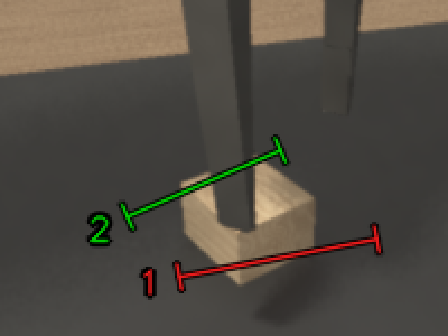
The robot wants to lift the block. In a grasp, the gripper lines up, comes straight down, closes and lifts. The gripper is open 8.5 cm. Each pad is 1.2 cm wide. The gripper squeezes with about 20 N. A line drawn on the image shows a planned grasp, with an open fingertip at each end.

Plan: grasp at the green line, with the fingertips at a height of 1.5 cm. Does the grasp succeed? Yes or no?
No
